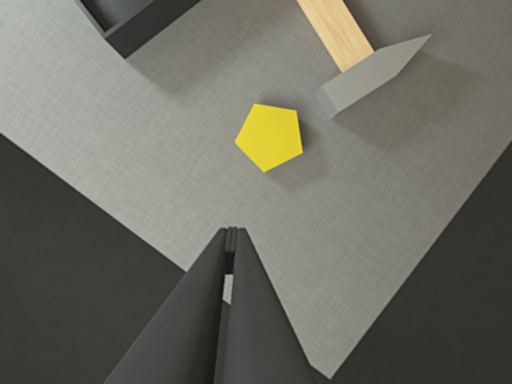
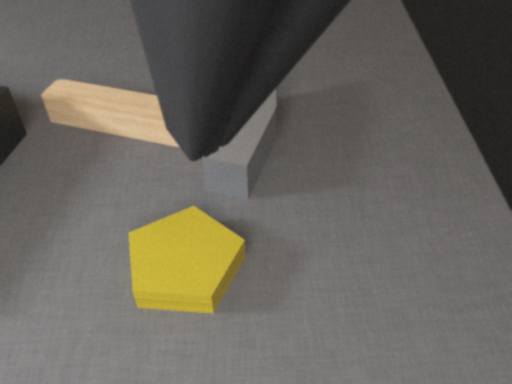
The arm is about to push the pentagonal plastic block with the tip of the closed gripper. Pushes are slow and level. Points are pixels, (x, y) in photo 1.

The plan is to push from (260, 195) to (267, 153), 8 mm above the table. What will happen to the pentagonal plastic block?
It slides along with almost no turn.
